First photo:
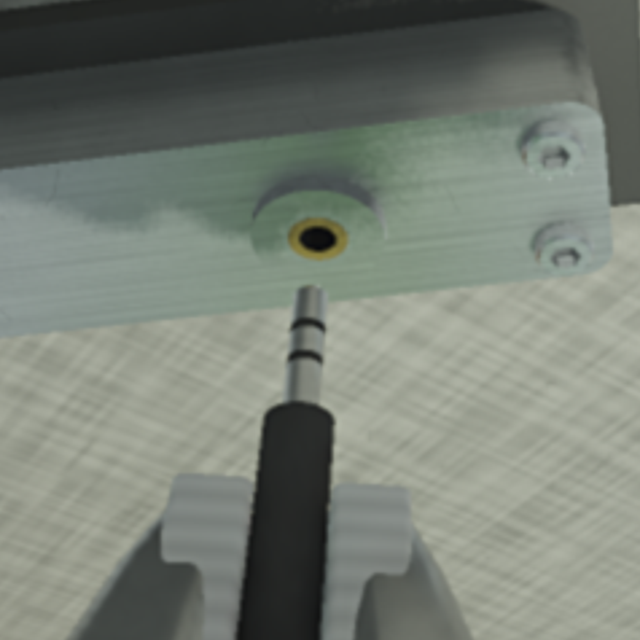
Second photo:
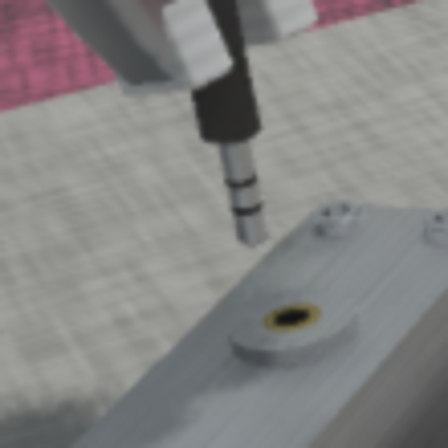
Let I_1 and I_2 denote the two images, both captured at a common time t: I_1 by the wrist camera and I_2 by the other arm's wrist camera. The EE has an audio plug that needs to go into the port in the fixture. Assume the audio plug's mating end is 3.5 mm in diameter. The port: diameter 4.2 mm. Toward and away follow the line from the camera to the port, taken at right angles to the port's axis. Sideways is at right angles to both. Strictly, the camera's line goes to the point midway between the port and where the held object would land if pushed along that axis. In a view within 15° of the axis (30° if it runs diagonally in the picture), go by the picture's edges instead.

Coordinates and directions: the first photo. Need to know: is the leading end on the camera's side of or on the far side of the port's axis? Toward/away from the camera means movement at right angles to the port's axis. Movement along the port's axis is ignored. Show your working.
The first photo: leading end at x=311, y=292, port at x=317, y=238
The second photo: leading end at x=254, y=240, port at x=292, y=318
Let g be the gap along the axis, d the offset away from the first photo's camera, and s the offset to the right in the first photo
s ≈ -0.1 mm
In the first photo it looks 5.2 mm out along the axis: 0.74 g + 0.68 d = 5.2
In the second photo it looks 9.5 mm out along the axis: 0.89 g - 0.35 d + 0.3 s = 9.5
Solving: g = 9.6 mm, d = -2.8 mm
Answer: Camera's side

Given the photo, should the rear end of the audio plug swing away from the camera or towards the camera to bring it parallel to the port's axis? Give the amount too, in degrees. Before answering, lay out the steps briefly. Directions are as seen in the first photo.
If it were straight, the audio plug would be seen about 50° from end-on
It's seen about 54° from end-on
Its rear end leans 54 - 50 = 4° away from the camera, so its leading end points towards the camera
Answer: Towards, 4 deg

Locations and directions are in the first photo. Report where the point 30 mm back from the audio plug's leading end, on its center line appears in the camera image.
x=281, y=608

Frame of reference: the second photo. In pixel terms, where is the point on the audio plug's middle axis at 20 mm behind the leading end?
x=220, y=82

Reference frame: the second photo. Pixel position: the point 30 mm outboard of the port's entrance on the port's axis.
x=231, y=81

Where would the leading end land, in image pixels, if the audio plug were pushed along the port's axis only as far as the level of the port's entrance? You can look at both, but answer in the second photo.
x=273, y=314

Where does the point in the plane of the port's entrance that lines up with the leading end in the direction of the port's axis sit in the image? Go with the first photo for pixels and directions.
x=318, y=220
